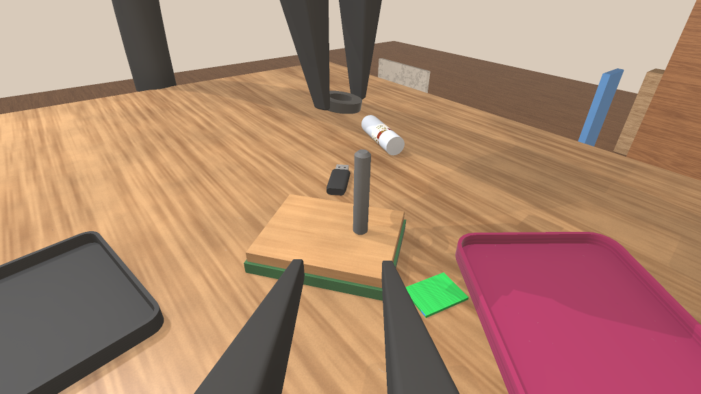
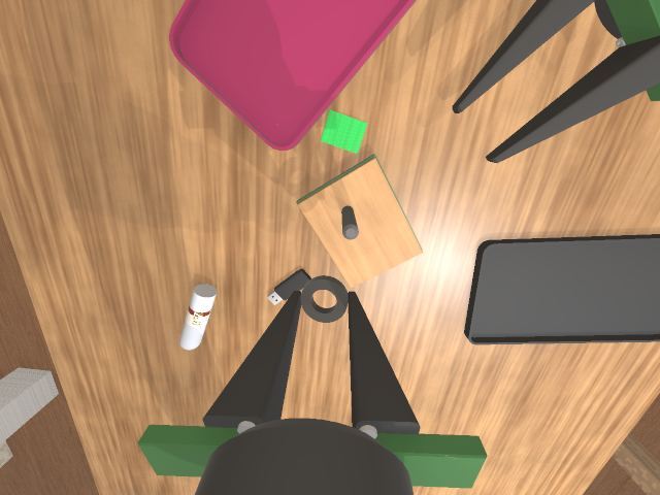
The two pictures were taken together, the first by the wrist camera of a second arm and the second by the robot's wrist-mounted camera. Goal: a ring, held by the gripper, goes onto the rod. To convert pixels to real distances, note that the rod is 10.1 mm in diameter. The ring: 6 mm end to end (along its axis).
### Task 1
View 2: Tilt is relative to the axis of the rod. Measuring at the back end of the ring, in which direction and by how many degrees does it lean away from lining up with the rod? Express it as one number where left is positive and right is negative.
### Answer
+7°

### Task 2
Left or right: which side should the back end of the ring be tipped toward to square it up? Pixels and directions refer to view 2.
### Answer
Right

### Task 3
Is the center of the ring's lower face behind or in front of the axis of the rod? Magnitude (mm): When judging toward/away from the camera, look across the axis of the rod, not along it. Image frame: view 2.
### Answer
Behind, 36.2 mm
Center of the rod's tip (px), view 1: (362, 151)
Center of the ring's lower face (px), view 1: (339, 106)
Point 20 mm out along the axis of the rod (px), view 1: (363, 119)
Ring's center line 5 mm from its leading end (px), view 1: (340, 99)
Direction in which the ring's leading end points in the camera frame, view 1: [-0.15, 0.85, 0.50]
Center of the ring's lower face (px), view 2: (325, 296)
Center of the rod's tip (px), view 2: (350, 233)
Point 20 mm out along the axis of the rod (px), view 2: (352, 244)
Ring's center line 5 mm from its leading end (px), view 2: (324, 300)
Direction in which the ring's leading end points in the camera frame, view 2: [0.15, -0.28, 0.95]
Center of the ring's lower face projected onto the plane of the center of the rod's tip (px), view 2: (326, 284)
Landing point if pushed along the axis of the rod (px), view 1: (339, 128)

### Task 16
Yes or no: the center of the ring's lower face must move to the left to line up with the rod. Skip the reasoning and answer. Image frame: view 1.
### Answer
No

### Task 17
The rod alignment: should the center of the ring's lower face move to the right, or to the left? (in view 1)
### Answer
Right
